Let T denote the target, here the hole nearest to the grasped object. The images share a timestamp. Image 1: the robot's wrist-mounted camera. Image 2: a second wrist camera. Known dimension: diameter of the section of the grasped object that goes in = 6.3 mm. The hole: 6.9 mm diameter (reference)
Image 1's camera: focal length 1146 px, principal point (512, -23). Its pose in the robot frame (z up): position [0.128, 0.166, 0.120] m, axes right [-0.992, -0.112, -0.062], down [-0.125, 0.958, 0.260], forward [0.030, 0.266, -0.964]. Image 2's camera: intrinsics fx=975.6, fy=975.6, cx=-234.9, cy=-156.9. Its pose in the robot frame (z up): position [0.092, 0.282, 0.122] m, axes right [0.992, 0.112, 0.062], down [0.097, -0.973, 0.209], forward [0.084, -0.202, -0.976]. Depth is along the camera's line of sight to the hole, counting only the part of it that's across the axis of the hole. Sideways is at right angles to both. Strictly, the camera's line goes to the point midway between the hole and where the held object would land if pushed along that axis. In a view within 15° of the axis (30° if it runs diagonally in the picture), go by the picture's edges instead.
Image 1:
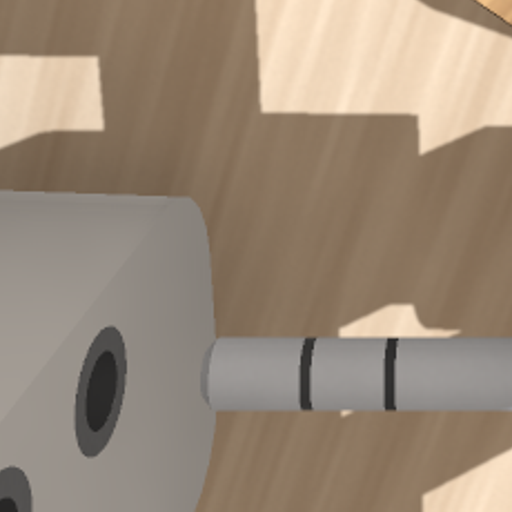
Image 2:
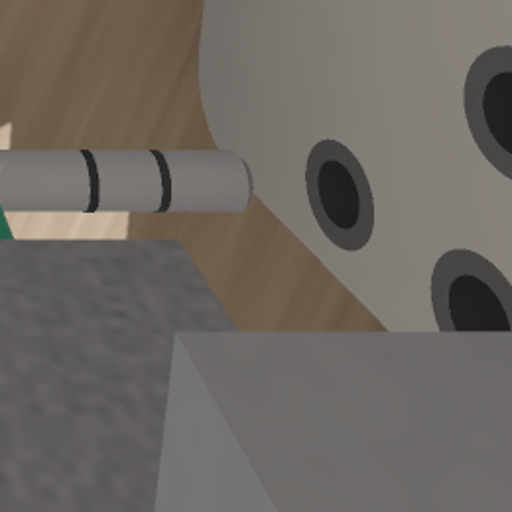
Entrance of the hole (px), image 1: (101, 390)
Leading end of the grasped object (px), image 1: (206, 373)
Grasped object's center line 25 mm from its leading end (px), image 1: (480, 373)
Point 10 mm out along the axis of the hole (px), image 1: (211, 395)
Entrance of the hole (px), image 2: (338, 194)
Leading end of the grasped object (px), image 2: (243, 180)
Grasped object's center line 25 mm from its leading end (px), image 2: (10, 180)
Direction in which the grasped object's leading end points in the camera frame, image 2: [1.00, 0.00, 0.00]
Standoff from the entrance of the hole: 9 mm
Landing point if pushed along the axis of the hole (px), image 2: (319, 178)
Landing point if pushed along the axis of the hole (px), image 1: (115, 369)
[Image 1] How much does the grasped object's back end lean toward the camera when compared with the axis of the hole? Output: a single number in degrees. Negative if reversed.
-2.6
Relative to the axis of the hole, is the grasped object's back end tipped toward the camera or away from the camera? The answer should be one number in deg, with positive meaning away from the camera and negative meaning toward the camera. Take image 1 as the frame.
+2.6
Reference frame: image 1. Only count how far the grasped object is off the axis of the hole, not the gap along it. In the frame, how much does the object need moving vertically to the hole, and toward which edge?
2 mm, toward the bottom edge
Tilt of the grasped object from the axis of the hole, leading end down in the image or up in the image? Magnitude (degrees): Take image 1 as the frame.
Down, 2.5°
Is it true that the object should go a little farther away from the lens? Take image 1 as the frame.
No
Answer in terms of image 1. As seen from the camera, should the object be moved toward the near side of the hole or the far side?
near
